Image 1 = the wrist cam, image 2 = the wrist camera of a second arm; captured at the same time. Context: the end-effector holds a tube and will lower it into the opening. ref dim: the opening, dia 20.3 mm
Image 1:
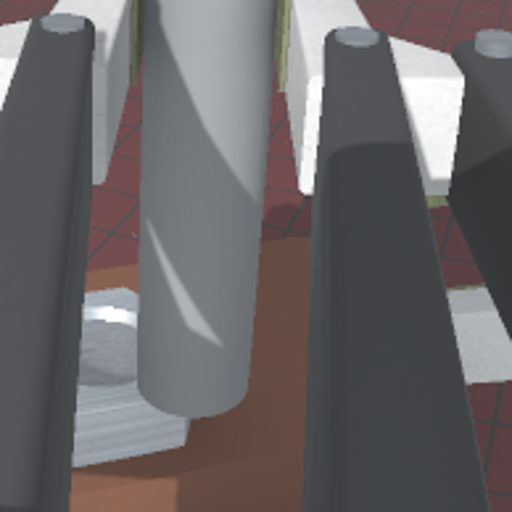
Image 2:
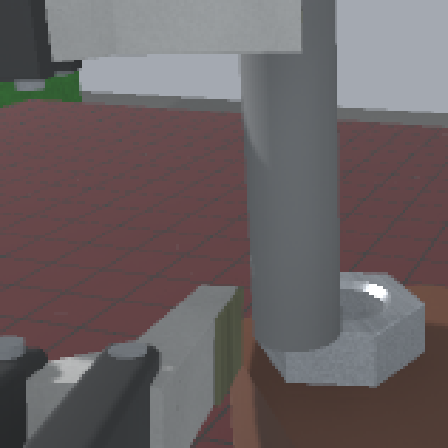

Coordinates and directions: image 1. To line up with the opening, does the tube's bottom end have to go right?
No
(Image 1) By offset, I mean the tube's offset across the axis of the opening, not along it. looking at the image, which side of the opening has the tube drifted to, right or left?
right
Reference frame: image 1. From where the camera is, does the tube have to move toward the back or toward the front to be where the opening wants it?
back
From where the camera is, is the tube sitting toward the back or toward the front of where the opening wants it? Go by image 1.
front
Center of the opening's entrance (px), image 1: [100, 345]
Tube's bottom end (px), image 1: [192, 382]
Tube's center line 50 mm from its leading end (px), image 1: [205, 123]
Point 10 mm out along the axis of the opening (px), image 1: [99, 300]
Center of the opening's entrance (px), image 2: [340, 299]
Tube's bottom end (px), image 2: [297, 331]
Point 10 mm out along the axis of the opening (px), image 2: [340, 259]
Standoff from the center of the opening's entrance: 0.2 mm
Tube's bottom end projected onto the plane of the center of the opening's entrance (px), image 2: [297, 332]
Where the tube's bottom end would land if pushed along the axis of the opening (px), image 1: [192, 382]
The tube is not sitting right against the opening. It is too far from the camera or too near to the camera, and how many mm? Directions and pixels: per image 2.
Too near to the camera, by 16.2 mm.
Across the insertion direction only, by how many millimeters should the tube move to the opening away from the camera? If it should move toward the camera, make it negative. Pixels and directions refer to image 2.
+16.2 mm
